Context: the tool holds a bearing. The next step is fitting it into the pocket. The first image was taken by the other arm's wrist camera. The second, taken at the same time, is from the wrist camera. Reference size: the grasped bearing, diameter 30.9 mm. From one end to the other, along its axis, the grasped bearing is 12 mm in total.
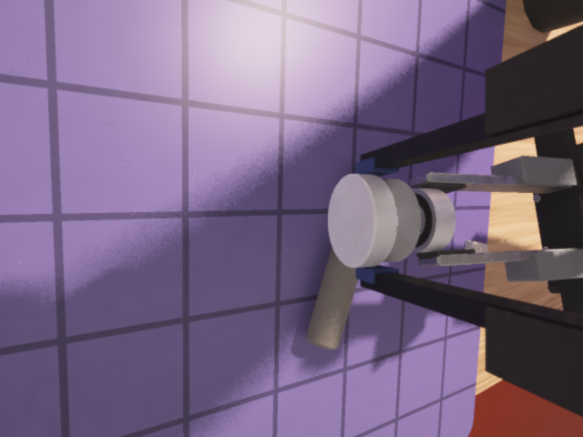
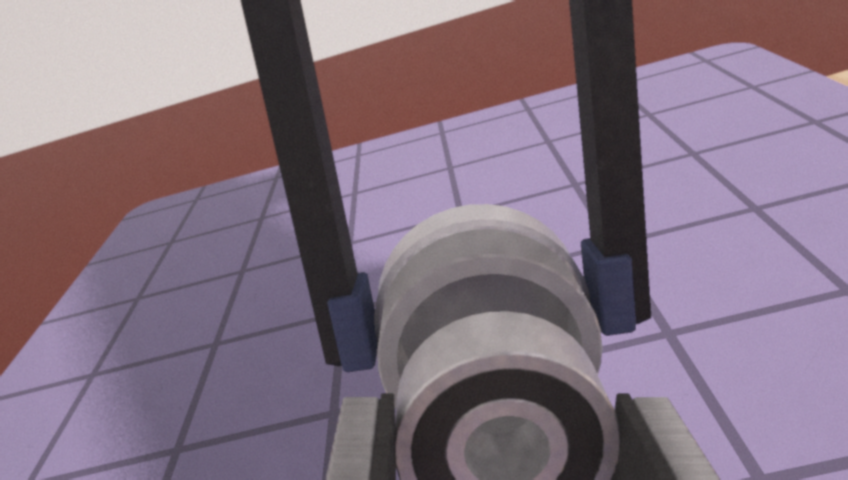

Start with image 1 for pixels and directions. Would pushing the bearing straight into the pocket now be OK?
Yes. It's lined up and straight, so push it straight in.
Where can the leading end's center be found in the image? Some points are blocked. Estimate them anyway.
(412, 220)
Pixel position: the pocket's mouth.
(393, 220)
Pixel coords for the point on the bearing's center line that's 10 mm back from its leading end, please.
(429, 220)
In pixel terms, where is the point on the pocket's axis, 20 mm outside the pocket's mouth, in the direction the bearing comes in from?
(427, 220)
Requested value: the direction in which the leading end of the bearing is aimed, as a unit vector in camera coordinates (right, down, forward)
[-0.93, 0.01, -0.36]
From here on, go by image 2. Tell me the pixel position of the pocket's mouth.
(489, 359)
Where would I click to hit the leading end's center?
(497, 402)
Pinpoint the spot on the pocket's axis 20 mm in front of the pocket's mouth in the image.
(504, 434)
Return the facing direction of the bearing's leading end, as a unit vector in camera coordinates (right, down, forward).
[0.00, -0.34, 0.94]
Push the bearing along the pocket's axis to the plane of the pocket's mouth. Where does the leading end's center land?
(489, 361)
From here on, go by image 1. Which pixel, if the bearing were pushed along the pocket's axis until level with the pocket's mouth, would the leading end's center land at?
(392, 220)
